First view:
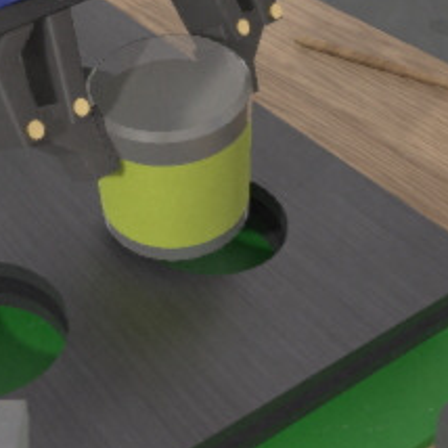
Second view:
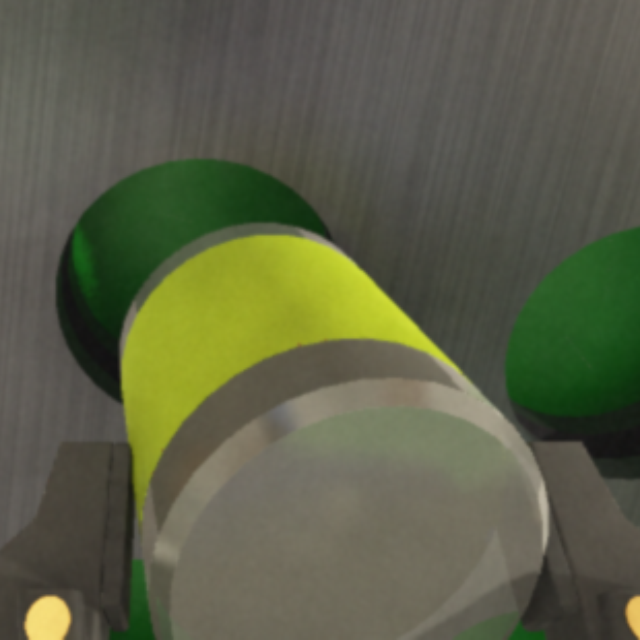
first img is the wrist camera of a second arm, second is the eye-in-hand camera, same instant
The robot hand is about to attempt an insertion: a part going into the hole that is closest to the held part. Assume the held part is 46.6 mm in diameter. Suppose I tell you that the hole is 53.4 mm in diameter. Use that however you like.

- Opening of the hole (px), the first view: (206, 218)
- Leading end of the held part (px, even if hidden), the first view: (175, 208)
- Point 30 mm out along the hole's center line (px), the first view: (215, 144)
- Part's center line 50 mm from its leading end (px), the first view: (166, 86)
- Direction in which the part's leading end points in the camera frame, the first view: [0.14, 0.64, 0.75]
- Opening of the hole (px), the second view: (200, 298)
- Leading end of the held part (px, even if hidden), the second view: (249, 342)
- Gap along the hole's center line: 5 mm
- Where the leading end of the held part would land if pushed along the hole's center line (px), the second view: (247, 328)
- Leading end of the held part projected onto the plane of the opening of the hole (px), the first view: (174, 221)

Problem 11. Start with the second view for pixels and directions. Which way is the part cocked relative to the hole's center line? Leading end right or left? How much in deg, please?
Left, 9.4°

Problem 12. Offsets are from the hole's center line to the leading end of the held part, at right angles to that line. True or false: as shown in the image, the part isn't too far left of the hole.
True

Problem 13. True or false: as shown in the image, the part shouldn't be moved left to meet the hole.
False

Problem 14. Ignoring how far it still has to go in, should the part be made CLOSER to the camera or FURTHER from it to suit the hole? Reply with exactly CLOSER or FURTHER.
CLOSER

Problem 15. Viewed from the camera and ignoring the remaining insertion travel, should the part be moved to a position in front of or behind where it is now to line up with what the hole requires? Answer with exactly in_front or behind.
in_front

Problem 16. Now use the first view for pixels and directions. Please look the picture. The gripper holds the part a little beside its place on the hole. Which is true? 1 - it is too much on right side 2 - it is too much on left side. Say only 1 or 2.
2

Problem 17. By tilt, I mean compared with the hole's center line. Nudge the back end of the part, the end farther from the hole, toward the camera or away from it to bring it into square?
Away from it

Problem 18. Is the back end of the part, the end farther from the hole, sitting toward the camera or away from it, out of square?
Toward the camera

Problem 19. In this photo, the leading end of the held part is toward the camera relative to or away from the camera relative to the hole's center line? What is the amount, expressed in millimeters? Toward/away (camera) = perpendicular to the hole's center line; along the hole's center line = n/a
Toward, 3 mm

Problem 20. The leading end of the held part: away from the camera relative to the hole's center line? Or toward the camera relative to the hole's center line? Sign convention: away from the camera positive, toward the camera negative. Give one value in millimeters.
-3
